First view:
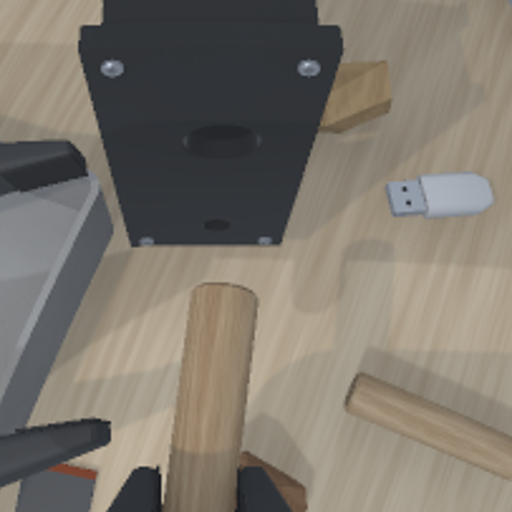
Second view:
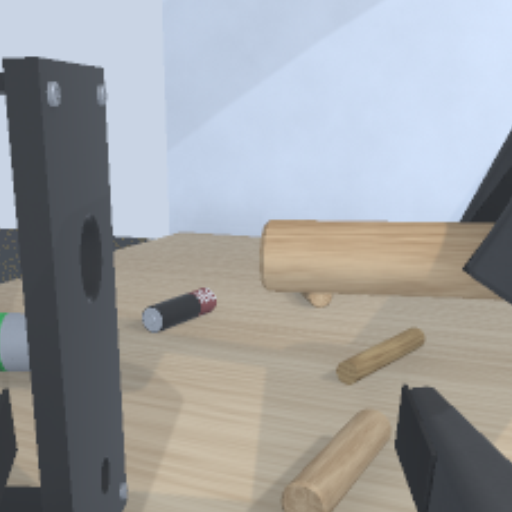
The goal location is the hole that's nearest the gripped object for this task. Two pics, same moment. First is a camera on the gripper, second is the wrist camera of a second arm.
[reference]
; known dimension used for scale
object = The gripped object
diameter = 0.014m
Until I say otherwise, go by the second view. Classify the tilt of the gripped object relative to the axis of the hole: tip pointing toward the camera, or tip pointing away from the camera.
away
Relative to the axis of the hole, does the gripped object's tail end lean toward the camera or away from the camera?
toward
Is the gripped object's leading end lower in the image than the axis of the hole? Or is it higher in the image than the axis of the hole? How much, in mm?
higher, 0.6 mm
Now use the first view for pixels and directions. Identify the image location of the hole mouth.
(222, 144)
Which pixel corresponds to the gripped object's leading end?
(225, 291)
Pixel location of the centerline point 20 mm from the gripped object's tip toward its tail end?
(213, 386)
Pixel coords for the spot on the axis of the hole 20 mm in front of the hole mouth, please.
(223, 225)
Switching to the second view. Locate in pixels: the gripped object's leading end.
(264, 255)
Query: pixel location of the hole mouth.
(91, 258)
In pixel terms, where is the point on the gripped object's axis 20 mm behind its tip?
(367, 258)
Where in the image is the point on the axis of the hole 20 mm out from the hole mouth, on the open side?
(189, 258)
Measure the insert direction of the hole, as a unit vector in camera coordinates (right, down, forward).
[-0.99, -0.01, 0.10]
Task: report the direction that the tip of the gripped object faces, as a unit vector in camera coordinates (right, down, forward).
[-0.97, -0.06, 0.23]
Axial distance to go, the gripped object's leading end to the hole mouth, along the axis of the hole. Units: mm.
34.9 mm
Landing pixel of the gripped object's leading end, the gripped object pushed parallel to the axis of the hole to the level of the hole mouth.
(91, 255)
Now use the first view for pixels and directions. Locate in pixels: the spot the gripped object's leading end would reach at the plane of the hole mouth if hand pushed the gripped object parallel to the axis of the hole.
(222, 143)
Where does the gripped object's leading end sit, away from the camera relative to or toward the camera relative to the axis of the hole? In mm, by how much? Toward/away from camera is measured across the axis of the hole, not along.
toward, 0.6 mm
